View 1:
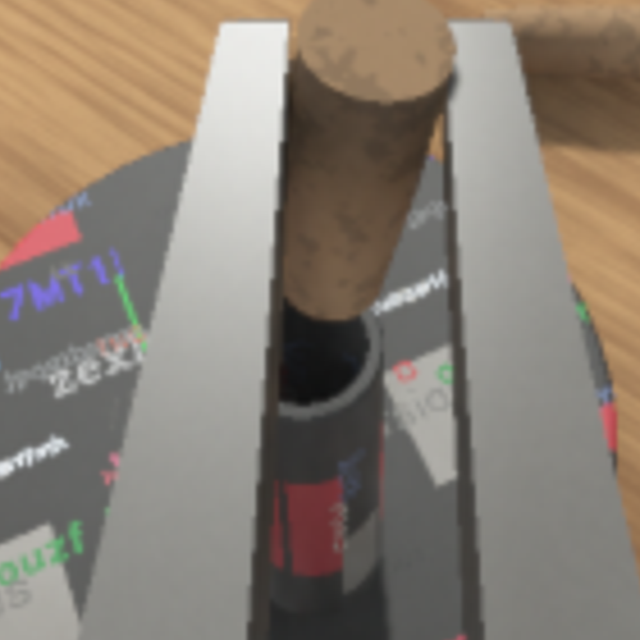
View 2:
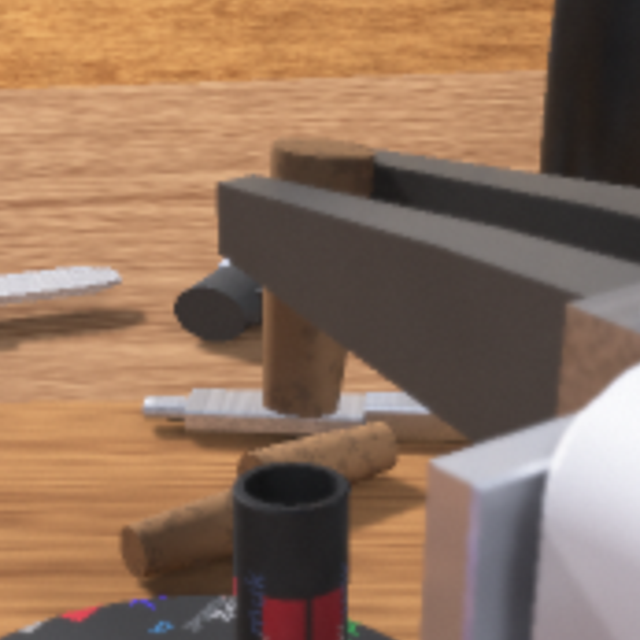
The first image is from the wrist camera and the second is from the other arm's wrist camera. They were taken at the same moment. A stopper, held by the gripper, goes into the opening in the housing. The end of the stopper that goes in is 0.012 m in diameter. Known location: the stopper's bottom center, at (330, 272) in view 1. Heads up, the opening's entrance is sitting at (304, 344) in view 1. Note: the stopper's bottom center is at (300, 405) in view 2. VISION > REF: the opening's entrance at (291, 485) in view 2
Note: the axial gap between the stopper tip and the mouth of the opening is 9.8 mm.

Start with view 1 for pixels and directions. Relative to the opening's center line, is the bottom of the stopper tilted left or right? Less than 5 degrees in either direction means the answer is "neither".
left

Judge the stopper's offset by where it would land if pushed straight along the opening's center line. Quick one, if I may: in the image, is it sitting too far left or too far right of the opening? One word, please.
right

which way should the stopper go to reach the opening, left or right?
left

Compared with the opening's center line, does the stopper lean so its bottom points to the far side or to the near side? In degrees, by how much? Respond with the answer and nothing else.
near side, 1 degree

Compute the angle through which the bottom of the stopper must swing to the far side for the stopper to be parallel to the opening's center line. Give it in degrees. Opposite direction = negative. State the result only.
+1

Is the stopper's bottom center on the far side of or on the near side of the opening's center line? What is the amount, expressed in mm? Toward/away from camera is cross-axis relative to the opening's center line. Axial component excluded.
far side, 1.5 mm
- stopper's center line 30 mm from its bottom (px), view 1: (373, 55)
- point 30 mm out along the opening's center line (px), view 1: (294, 155)
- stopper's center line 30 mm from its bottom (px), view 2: (322, 164)
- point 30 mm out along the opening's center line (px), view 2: (291, 258)
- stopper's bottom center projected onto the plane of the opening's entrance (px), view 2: (299, 475)
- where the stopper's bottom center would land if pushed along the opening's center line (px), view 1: (332, 328)

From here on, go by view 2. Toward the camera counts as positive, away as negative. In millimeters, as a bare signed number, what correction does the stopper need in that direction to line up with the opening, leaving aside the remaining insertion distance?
3.0

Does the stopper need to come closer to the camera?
Yes.
